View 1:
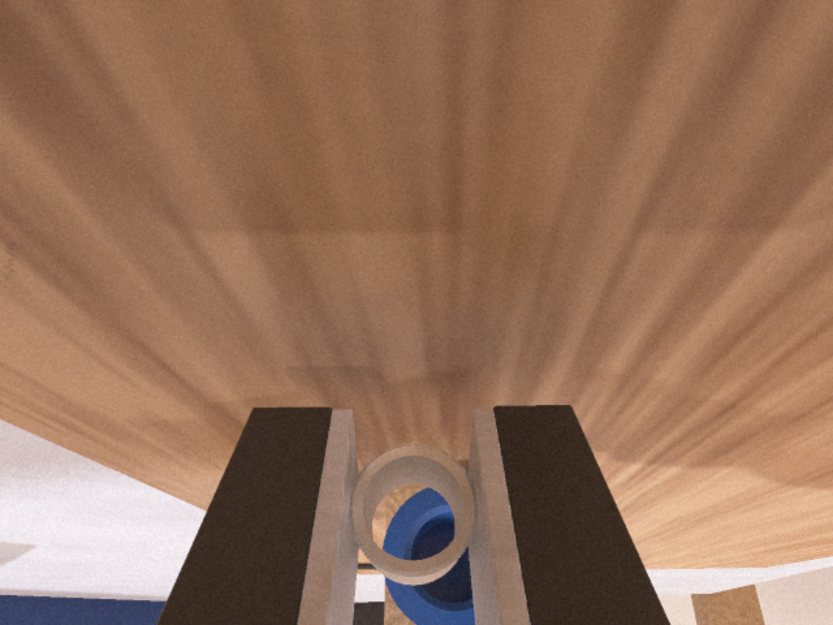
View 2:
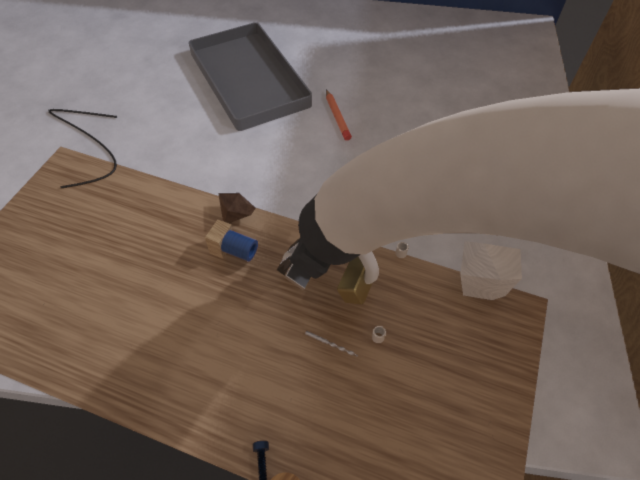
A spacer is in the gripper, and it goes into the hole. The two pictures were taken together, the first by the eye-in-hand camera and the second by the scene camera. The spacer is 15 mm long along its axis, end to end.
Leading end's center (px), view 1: (413, 526)
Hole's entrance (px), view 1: (453, 555)
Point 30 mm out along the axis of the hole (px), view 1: (466, 533)
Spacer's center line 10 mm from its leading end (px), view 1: (413, 513)
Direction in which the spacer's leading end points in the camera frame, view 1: [-0.02, 0.46, 0.89]
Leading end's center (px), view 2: (284, 257)
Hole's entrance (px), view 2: (252, 250)
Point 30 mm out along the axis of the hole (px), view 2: (276, 260)
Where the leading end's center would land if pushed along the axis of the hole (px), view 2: (255, 246)
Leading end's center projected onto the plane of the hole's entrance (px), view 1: (413, 556)
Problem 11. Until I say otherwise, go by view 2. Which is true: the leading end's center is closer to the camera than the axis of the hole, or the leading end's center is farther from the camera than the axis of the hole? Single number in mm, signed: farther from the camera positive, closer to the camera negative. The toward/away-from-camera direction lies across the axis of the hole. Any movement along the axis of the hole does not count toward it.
3
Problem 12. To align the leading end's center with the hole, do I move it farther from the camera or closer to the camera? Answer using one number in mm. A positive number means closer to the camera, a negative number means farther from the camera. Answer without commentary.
3
